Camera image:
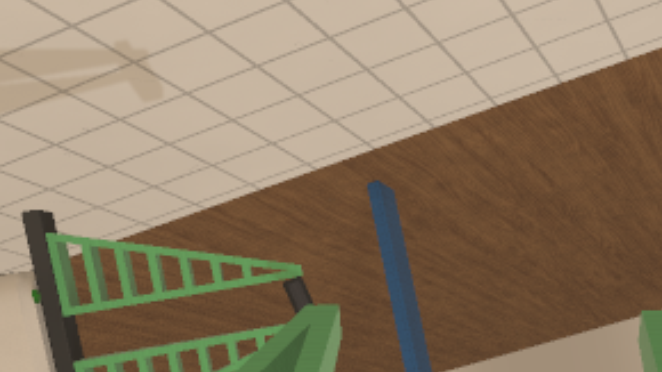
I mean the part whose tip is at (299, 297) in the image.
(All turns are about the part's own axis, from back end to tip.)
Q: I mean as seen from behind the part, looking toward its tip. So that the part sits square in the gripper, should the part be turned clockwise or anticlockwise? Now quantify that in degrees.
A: 13 degrees anticlockwise

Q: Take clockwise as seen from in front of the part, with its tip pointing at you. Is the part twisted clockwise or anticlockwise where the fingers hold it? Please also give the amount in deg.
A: 13 degrees anticlockwise
